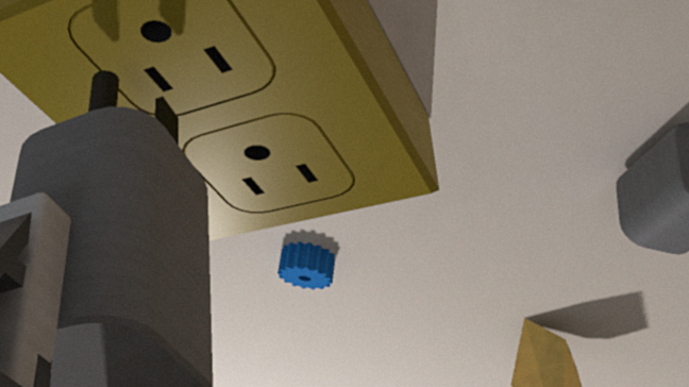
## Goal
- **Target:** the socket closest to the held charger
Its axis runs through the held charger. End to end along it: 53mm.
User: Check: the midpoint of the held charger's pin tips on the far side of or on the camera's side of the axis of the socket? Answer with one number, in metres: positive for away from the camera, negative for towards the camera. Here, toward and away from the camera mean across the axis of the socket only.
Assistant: 0.0065

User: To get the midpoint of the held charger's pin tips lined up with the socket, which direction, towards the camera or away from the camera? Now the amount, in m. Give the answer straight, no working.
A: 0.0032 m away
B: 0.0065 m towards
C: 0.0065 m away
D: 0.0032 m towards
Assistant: B

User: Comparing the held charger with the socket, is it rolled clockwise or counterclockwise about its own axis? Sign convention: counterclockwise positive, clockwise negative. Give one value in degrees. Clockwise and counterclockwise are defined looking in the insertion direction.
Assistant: -4

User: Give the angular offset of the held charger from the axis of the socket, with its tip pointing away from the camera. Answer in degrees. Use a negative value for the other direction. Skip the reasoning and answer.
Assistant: 7

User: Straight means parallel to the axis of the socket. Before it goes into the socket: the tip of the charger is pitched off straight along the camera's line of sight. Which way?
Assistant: Away from the lens

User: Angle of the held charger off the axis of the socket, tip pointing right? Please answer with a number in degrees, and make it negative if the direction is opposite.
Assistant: -4

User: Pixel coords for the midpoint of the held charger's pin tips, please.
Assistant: [122, 99]

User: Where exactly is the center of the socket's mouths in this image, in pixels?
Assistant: [173, 52]

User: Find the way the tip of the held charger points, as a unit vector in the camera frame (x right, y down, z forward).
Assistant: [0.00, -0.71, 0.71]

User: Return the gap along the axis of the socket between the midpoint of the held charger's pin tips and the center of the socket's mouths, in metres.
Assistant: 0.0073

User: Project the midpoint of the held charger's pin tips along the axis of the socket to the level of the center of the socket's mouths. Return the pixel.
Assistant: [127, 69]

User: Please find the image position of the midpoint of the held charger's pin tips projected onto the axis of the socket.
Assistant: [169, 83]
